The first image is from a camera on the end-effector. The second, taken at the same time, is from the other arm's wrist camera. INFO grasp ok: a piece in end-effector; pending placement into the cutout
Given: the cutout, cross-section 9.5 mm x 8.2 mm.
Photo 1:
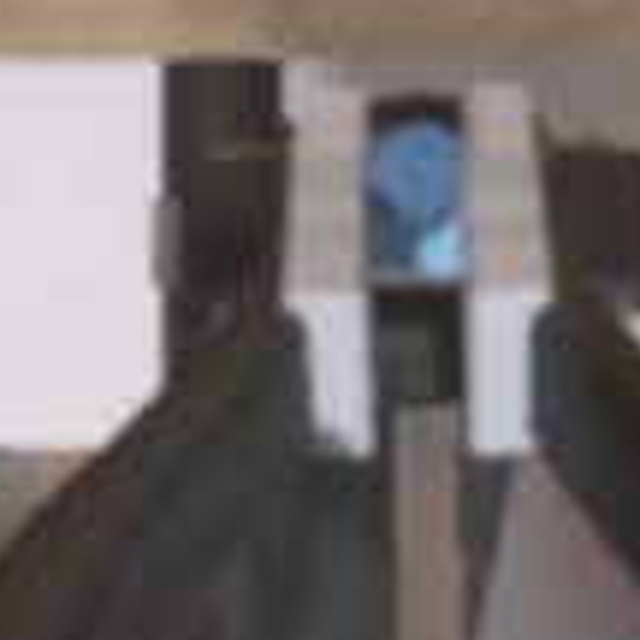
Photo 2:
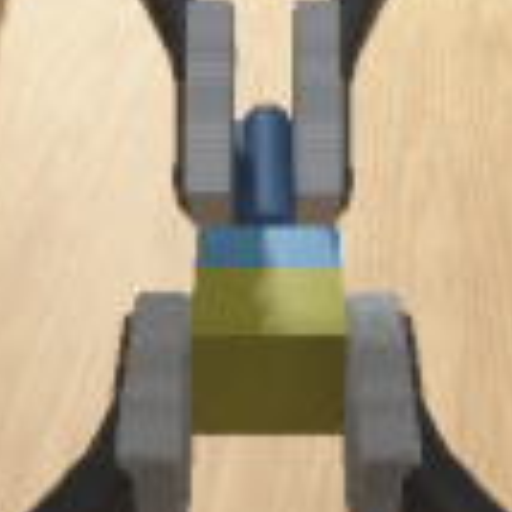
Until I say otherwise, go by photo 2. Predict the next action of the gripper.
It's lined up and straight, so slide it straight in.

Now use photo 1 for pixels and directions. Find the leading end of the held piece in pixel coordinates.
[422, 195]

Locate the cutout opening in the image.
[421, 200]

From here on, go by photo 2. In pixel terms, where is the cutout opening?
[267, 276]

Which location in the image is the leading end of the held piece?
[268, 236]

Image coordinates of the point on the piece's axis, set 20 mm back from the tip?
[267, 165]

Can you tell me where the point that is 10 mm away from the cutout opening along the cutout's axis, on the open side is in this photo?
[267, 236]

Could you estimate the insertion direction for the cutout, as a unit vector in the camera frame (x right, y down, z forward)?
[0.00, 0.46, -0.89]

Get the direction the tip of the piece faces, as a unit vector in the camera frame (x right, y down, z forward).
[0.00, 0.46, -0.89]

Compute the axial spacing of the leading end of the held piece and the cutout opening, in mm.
9.9

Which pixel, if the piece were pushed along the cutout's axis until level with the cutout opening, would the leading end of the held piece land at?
[268, 275]

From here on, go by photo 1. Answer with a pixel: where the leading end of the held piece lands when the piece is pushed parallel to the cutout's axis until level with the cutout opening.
[422, 201]
